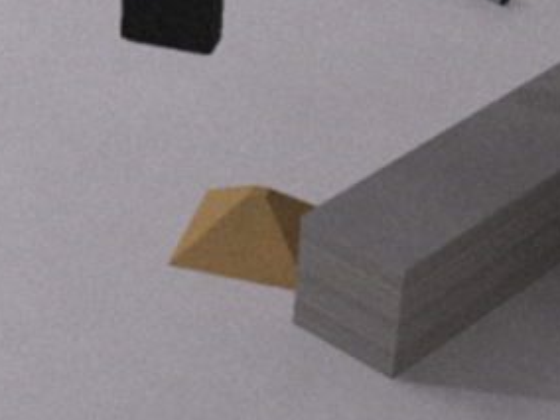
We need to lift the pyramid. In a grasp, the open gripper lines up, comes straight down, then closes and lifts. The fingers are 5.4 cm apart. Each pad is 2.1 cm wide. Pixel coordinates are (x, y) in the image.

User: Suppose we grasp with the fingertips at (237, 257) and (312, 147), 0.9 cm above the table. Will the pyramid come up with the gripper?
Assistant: No
